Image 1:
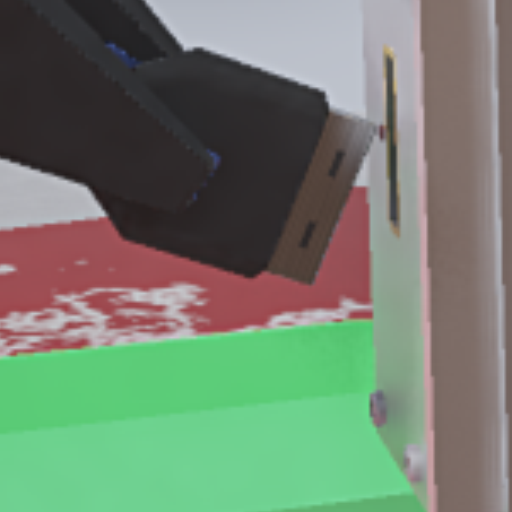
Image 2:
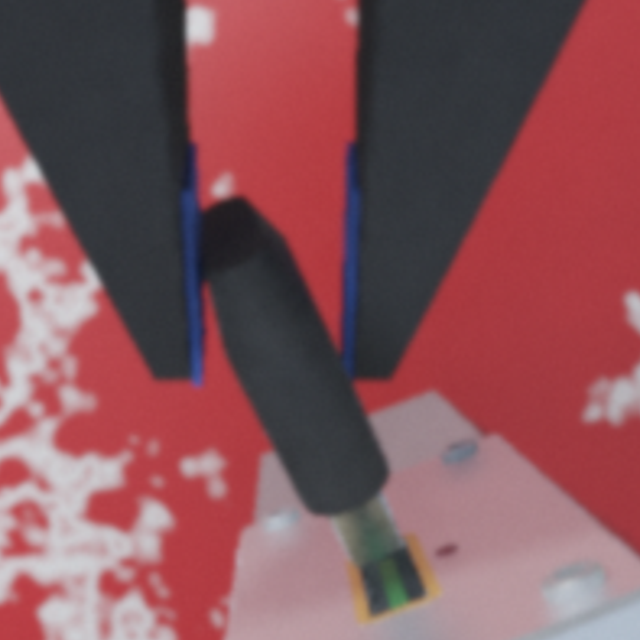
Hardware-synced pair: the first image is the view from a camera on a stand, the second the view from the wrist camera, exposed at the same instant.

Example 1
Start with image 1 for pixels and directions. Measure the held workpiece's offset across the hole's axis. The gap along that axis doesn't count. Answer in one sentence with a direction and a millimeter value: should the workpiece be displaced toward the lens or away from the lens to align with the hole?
It should be displaced 1 mm toward the lens.
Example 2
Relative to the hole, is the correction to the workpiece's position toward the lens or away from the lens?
Toward the lens
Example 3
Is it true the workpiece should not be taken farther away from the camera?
Yes
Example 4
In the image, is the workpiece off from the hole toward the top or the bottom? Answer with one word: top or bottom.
bottom
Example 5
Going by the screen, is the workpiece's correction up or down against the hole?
The correction is up on the screen.
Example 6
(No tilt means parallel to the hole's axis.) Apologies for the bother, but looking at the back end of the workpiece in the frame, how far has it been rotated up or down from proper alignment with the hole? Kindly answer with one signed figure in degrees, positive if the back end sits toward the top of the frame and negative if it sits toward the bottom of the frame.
+23°
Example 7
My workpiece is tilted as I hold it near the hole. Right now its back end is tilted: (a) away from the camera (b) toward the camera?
b
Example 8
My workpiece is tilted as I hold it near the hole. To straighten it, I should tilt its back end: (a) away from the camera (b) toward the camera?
a
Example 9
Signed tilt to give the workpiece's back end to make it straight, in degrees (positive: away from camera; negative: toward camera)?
+10°
